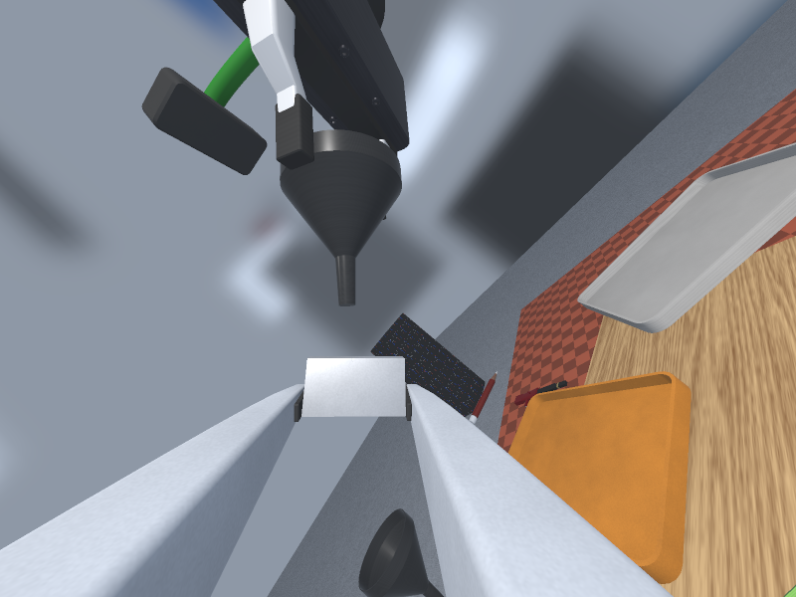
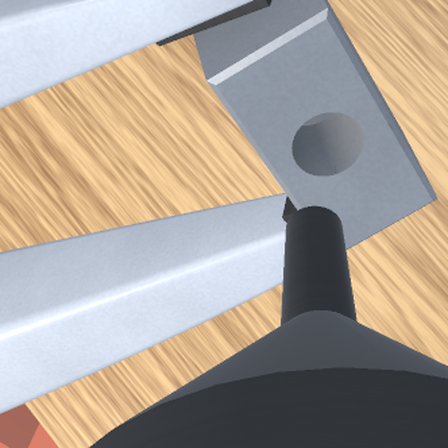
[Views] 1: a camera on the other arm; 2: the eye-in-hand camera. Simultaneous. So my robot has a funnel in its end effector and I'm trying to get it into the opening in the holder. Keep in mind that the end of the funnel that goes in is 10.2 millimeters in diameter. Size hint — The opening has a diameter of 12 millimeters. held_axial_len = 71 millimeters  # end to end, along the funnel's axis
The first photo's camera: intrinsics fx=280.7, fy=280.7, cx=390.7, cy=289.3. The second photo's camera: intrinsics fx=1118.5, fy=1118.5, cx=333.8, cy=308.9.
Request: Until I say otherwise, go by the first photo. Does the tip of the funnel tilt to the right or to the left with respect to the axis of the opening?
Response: Right
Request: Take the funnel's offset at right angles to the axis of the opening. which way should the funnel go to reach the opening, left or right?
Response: right
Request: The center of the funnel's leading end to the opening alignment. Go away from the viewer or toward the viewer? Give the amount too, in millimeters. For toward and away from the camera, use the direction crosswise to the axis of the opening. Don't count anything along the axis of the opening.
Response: Away, 5 mm
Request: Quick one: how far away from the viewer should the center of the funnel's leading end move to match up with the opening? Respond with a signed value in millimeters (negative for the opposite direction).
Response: 5
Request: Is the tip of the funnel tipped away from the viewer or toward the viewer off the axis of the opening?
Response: Away
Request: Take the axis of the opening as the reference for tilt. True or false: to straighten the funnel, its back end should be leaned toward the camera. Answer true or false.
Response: false
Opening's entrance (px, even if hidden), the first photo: [356, 358]
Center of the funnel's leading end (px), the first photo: [347, 305]
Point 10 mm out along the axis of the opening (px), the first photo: [357, 337]
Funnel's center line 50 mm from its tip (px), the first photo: [343, 209]
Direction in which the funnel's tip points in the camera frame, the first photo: [0.06, 0.98, -0.19]
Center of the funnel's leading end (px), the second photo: [314, 229]
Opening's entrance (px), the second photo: [328, 144]
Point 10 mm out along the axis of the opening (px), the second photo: [342, 178]
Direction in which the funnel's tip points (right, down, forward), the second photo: [-0.04, -0.66, 0.75]
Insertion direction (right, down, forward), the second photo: [-0.22, -0.63, 0.74]
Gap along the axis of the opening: 25 mm
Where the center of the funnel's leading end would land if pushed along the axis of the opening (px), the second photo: [281, 140]
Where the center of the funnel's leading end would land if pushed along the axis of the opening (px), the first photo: [344, 357]
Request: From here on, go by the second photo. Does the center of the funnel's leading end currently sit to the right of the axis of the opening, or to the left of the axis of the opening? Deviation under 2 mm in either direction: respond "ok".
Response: Left
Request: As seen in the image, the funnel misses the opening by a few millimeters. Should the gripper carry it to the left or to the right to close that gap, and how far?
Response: To the right, 7 mm
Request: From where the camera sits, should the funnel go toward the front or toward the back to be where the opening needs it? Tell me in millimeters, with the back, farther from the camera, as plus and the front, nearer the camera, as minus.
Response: +4 mm
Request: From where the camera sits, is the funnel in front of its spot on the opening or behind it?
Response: in front
